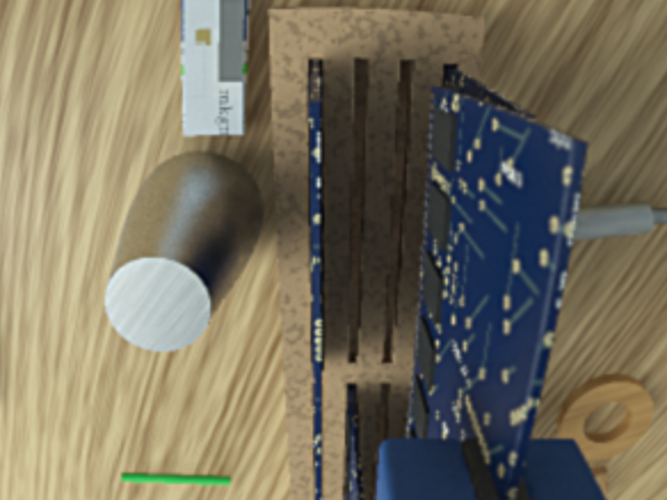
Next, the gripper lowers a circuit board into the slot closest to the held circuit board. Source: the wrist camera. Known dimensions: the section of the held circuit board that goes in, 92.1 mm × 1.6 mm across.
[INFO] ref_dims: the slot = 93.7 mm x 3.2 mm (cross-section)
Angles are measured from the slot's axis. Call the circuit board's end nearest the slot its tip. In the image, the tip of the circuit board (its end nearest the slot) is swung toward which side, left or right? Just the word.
left
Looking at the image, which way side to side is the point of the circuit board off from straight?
Left
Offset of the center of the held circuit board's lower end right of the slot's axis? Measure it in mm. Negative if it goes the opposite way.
0.2
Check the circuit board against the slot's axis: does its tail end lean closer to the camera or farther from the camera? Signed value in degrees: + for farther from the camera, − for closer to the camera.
-4.8
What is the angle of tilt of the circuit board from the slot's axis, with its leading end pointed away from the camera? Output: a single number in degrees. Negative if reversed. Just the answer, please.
4.8
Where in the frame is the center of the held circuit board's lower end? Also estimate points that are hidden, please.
(421, 299)
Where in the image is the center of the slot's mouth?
(397, 226)
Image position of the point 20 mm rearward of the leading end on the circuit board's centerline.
(437, 341)
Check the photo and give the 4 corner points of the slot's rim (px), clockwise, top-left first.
(400, 63), (412, 64), (392, 361), (383, 361)
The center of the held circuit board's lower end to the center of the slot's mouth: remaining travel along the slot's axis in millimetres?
42.6 mm
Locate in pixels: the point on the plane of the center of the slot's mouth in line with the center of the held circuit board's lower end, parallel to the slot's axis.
(398, 226)
